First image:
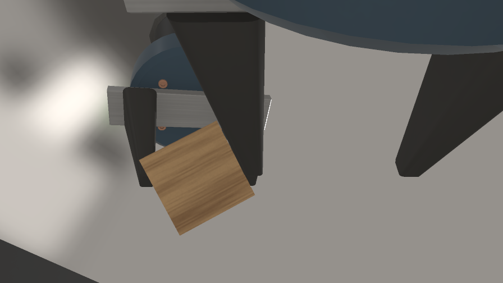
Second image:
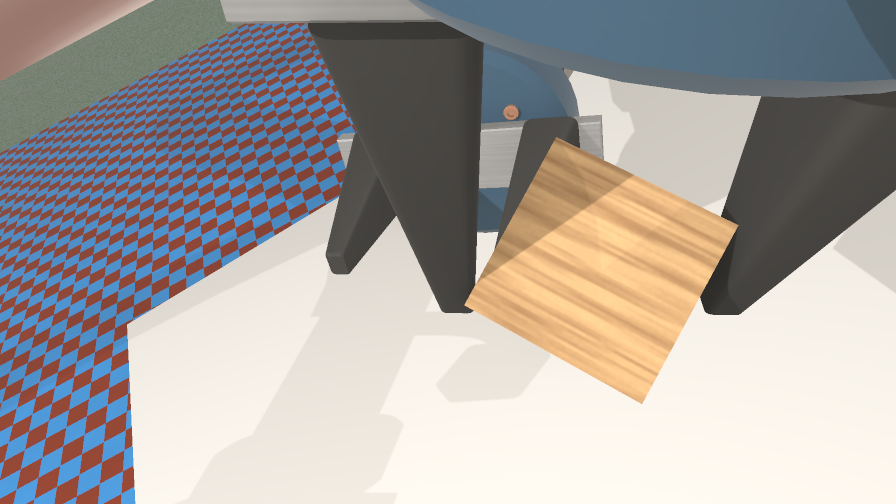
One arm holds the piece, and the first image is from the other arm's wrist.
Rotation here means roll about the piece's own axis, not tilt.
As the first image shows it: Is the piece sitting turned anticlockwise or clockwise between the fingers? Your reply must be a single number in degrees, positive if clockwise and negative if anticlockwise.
-29
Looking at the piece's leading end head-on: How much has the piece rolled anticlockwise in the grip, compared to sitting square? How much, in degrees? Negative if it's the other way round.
+29
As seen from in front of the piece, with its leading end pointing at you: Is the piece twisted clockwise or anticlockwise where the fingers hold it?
anticlockwise
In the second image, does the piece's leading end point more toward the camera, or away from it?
away
